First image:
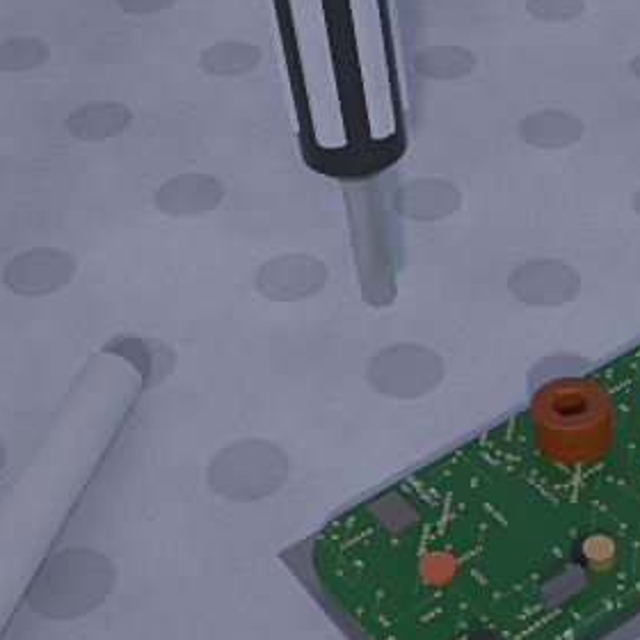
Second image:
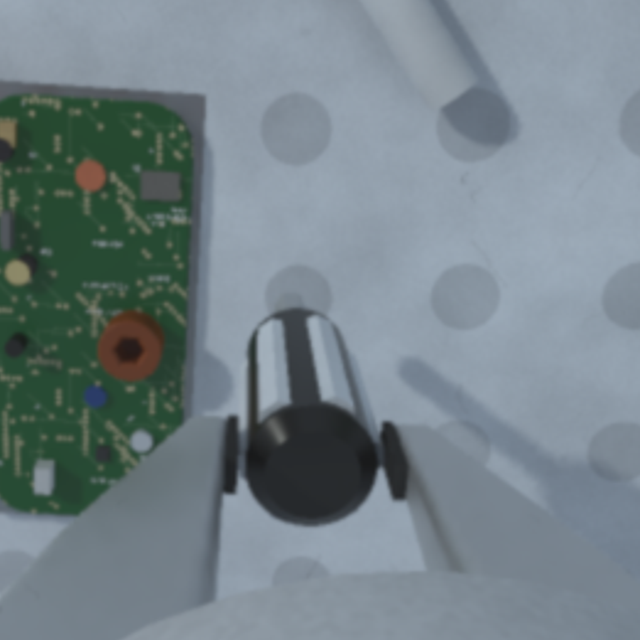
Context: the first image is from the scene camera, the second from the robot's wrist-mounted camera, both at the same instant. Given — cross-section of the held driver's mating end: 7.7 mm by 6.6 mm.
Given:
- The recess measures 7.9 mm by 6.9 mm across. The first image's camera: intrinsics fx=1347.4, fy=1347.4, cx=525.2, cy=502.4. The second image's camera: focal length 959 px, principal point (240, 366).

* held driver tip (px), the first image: (380, 298)
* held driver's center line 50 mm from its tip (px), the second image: (299, 379)
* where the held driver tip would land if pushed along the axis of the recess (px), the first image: (388, 347)
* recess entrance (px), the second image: (129, 352)
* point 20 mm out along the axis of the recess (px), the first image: (566, 327)
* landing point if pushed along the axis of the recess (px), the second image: (287, 290)
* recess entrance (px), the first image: (569, 401)
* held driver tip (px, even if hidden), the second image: (289, 305)
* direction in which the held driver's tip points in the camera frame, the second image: [0.01, -0.34, 0.94]
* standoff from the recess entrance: 13.5 mm
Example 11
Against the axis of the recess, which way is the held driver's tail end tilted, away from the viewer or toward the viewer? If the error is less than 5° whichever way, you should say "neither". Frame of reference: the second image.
neither
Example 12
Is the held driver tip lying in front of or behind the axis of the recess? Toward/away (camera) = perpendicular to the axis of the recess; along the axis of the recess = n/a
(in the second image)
in front
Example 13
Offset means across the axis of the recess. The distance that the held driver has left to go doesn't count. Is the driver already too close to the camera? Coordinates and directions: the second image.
Yes
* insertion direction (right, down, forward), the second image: [0.01, -0.34, 0.94]
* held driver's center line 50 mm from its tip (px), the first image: (343, 84)
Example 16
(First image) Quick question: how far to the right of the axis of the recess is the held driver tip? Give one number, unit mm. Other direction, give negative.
-37.3
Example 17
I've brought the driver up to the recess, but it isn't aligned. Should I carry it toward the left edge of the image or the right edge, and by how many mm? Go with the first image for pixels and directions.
The right edge, 37.3 mm
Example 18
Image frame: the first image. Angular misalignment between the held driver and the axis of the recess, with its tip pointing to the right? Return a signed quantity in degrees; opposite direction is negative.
0
